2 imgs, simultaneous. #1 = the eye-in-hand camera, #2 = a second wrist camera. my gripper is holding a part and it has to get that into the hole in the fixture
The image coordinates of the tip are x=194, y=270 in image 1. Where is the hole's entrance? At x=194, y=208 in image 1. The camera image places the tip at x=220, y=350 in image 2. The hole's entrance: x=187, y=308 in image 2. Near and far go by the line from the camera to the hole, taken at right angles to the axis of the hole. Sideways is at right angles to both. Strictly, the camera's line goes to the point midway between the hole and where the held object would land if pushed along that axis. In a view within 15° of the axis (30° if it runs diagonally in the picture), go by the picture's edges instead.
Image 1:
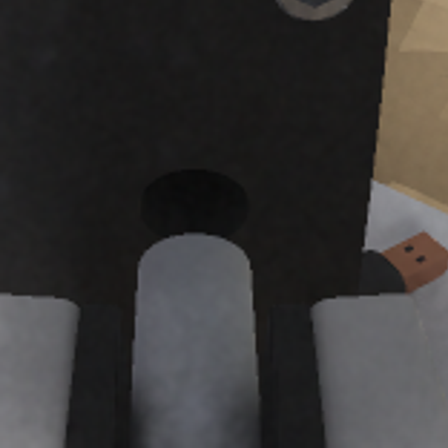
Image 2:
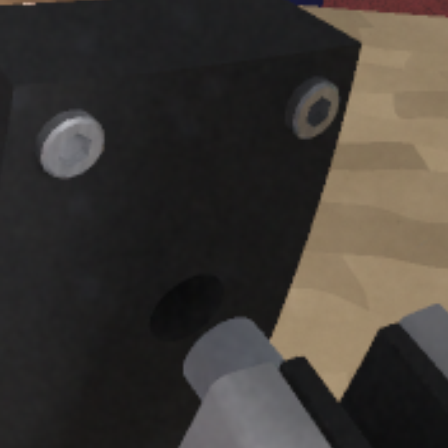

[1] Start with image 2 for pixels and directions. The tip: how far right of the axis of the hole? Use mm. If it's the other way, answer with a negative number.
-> 0.1
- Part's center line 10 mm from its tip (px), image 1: x=194, y=375
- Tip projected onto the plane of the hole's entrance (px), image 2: x=187, y=308
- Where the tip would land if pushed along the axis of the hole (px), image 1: x=194, y=207
